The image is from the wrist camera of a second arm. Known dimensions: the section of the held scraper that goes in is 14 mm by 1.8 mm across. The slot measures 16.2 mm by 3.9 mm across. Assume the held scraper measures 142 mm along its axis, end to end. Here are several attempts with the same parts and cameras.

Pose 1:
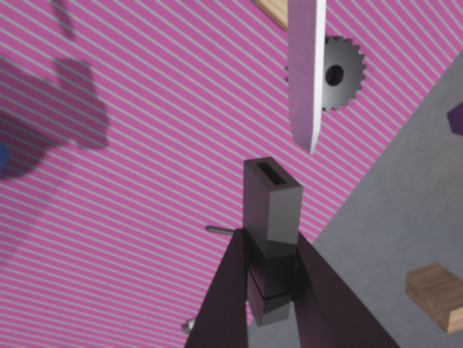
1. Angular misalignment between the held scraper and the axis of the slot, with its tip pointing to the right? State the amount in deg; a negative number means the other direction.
5

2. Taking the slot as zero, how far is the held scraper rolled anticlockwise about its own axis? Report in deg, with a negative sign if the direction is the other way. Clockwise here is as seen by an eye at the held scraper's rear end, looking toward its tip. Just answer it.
0

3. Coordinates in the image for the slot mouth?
[270, 171]

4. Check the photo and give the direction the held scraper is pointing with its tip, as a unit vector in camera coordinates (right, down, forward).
[0.10, 0.87, 0.48]

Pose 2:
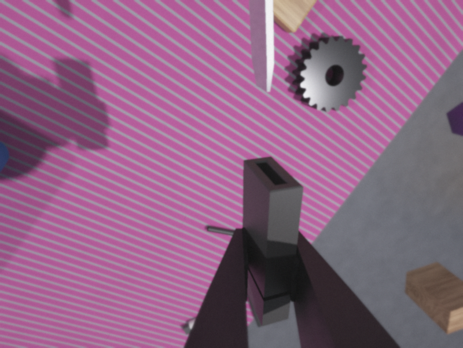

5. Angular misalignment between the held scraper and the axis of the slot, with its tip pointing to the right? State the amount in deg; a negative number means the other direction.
4

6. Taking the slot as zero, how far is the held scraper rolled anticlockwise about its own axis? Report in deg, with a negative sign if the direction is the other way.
-3

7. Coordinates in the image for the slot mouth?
[270, 171]

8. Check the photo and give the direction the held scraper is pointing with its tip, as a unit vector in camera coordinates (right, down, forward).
[0.08, 0.88, 0.46]

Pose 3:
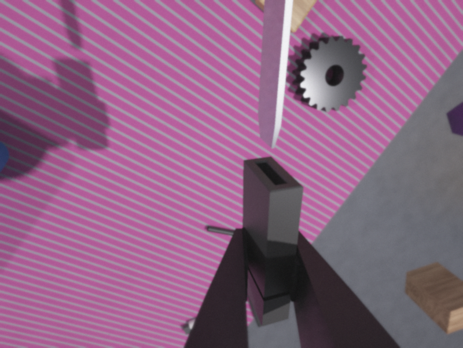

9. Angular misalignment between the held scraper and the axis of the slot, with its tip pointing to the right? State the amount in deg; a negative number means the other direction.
-1

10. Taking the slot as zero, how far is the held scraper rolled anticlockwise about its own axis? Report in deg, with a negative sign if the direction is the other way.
0

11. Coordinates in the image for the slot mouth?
[270, 171]

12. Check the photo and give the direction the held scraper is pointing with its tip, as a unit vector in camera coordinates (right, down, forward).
[-0.02, 0.89, 0.45]

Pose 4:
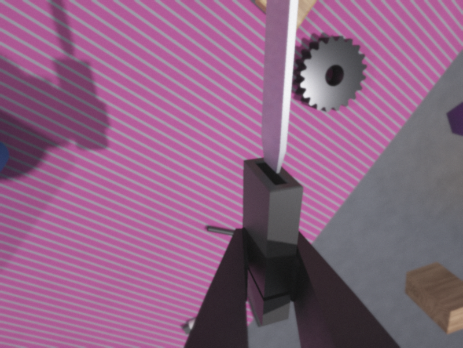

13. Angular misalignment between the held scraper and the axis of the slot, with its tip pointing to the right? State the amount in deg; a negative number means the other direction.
0

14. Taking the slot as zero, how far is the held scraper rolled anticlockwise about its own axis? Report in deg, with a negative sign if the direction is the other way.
0

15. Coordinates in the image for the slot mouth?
[270, 171]

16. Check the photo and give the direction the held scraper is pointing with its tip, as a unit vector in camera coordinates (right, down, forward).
[0.00, 0.89, 0.45]

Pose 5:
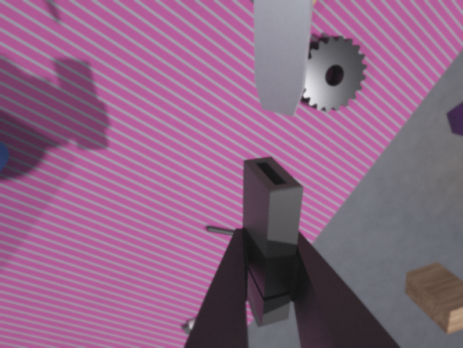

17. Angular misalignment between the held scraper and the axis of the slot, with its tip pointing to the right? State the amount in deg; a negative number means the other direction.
1

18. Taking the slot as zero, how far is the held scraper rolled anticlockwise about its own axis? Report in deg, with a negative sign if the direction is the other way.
37

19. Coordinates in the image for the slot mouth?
[270, 171]

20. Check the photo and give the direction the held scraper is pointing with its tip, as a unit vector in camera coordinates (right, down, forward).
[0.05, 0.80, 0.60]

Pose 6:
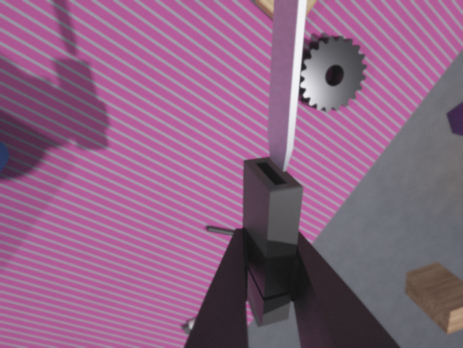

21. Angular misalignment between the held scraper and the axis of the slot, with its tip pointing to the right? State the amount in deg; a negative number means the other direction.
0

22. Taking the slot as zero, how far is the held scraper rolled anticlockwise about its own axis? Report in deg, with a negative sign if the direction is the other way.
0

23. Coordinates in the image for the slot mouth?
[270, 171]

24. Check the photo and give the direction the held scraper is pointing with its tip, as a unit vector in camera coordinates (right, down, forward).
[0.00, 0.89, 0.45]

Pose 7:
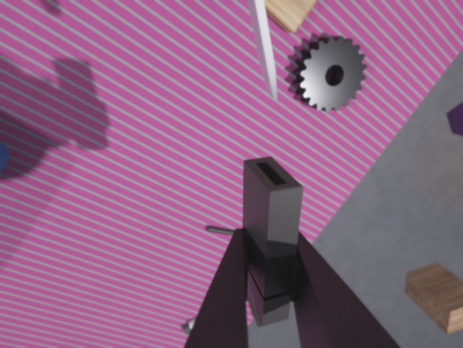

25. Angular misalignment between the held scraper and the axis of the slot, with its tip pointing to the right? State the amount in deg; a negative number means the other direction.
13

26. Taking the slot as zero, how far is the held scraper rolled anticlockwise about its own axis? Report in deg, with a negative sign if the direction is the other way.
-13

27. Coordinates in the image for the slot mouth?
[270, 171]

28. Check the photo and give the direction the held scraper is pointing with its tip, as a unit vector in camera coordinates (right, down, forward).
[0.24, 0.84, 0.49]

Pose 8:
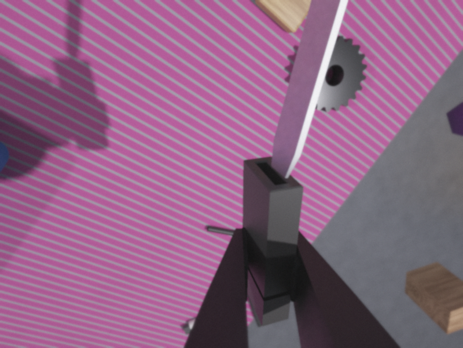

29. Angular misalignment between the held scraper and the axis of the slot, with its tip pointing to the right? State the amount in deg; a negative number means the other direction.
-11

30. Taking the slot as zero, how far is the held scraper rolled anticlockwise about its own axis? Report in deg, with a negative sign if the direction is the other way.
1

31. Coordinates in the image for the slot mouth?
[270, 171]

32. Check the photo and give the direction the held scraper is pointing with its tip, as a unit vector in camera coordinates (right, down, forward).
[-0.21, 0.92, 0.33]
